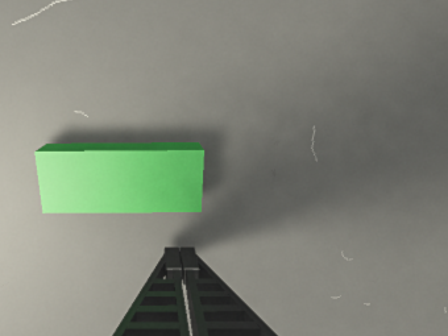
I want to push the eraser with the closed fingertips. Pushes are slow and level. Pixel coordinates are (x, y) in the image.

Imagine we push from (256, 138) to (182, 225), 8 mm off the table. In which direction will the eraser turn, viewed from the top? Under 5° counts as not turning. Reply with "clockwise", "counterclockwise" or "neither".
clockwise
